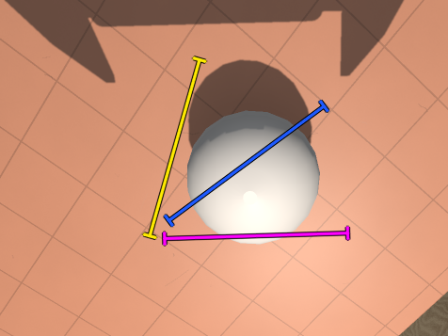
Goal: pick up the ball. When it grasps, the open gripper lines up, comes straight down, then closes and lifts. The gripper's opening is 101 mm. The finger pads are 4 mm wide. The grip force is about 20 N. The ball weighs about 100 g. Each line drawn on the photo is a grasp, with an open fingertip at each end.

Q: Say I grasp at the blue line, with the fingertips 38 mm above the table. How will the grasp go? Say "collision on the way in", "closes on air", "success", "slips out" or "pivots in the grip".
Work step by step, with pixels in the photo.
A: Open fingertips: (168, 220) and (324, 106)
Way in: clear.
The fingers overlap it by 30 mm from their tips.
Width at the pads: 66 mm
Once gripped, the pads press on it about 20° from head-on.
Weight: about 100 g
Center of mass: (253, 178), 9 mm horizontally from the middle of where it's gripped
The pads can hold that.
Answer: success
